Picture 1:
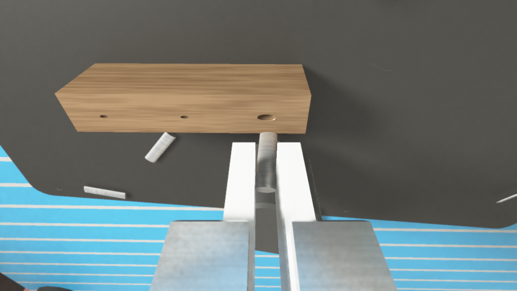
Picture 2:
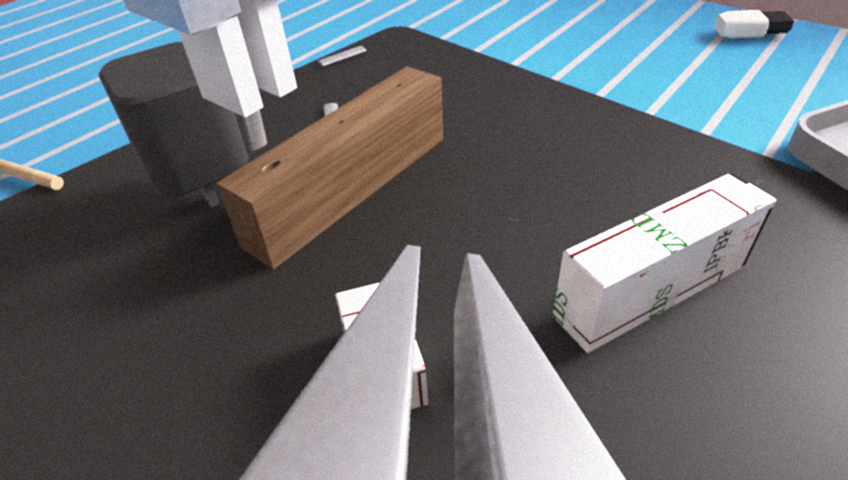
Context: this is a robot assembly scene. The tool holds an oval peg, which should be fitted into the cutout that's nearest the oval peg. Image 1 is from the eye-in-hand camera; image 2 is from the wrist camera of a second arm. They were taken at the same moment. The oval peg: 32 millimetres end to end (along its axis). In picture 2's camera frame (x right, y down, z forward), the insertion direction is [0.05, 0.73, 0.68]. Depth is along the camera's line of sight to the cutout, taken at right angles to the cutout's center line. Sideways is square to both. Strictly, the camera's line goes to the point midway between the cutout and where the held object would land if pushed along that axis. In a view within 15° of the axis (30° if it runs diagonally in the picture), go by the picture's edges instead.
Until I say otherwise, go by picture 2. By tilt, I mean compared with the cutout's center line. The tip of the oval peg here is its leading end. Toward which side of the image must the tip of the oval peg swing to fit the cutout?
Right

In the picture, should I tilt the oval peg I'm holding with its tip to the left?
No

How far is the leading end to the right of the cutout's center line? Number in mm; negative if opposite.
-2.6

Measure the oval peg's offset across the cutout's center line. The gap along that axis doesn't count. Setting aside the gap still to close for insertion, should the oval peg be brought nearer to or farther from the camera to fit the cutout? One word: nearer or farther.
nearer

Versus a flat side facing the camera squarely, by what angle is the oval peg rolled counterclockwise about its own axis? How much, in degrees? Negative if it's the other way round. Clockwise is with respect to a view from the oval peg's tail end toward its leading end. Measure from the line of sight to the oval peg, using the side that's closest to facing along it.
32

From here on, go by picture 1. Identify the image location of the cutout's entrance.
(266, 117)

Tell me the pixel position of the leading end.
(268, 134)

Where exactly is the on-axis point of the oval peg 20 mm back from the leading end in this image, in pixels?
(266, 166)

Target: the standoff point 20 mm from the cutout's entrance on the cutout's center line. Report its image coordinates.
(266, 145)

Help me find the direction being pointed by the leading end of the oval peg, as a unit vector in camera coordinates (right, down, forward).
[0.07, -0.65, 0.76]

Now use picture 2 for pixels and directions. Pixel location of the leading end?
(258, 146)

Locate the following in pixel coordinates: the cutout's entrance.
(271, 166)

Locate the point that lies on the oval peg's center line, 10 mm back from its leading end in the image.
(252, 122)

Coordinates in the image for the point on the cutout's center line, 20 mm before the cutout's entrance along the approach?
(258, 121)

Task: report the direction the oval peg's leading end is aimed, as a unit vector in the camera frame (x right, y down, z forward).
[0.02, 0.76, 0.65]

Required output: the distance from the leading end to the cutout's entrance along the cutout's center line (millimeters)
8.4 mm

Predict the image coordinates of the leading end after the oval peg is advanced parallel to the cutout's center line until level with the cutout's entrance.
(263, 164)

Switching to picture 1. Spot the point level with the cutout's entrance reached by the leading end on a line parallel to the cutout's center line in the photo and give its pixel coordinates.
(268, 123)
